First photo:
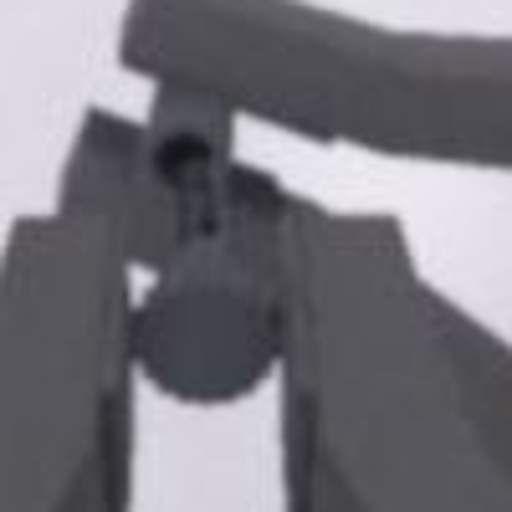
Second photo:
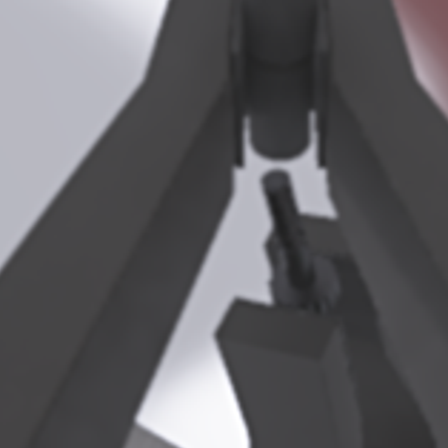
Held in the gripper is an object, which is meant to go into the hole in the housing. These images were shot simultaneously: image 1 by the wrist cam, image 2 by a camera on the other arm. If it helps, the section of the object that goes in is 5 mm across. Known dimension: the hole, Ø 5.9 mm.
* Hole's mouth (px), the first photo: (184, 163)
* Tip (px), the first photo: (205, 181)
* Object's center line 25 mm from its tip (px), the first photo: (206, 331)
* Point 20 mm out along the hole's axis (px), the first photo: (175, 227)
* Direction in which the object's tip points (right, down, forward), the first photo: [-0.01, -0.53, 0.85]
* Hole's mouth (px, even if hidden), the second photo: (280, 140)
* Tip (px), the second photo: (274, 178)
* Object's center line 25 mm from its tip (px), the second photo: (303, 285)
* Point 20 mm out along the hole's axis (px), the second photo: (280, 224)
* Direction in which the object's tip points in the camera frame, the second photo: [-0.19, -0.82, -0.53]
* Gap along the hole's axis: 6.1 mm
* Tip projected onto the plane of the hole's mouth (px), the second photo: (274, 150)
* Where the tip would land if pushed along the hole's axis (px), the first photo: (207, 164)

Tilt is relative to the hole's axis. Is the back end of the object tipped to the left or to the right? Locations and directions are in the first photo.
right

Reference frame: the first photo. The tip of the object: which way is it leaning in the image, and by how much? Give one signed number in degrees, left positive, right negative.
3°

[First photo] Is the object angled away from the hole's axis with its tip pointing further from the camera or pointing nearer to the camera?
Nearer

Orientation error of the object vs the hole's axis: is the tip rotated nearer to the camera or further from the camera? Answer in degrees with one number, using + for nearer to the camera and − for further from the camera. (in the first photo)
12

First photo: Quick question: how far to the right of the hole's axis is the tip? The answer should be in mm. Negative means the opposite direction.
2.2

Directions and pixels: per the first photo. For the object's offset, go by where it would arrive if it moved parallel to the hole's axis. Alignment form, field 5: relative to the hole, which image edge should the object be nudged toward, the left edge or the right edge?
Left edge

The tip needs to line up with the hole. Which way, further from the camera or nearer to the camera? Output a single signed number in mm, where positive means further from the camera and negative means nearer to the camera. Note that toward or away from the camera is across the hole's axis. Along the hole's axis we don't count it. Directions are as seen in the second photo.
2.0
